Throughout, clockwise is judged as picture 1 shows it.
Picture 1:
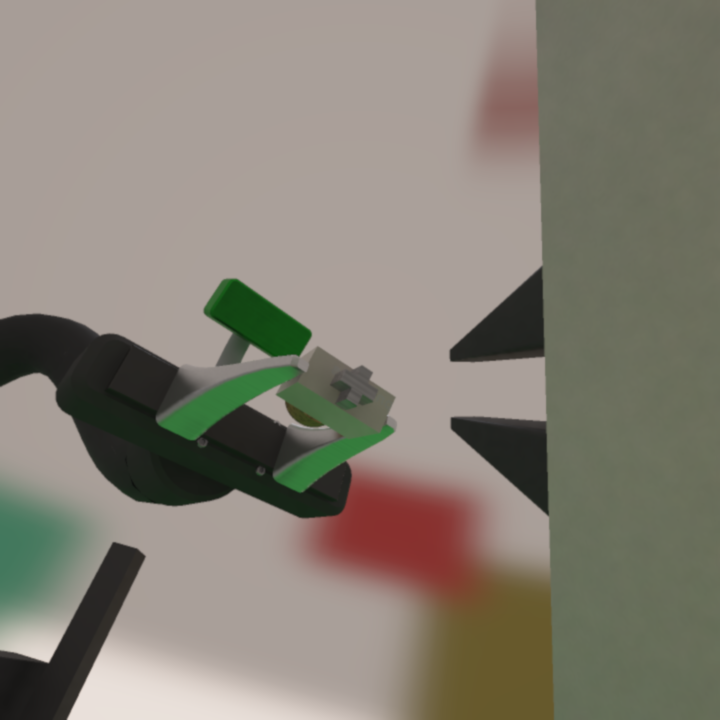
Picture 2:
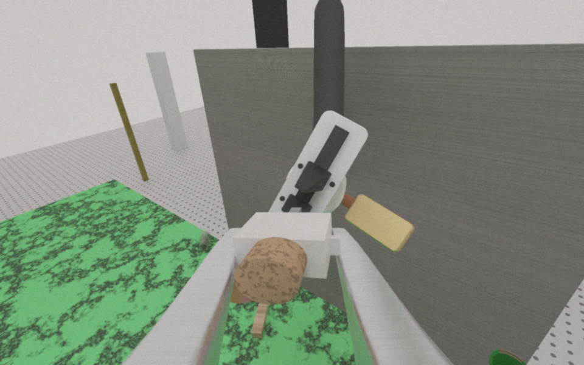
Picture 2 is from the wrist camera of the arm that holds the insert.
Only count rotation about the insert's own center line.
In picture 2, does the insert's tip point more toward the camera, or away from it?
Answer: Away
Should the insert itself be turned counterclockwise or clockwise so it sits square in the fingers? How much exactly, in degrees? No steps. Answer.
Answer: Counterclockwise, 4.6 degrees
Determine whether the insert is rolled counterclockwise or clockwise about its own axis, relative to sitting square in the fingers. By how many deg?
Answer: Clockwise, 4.6 degrees
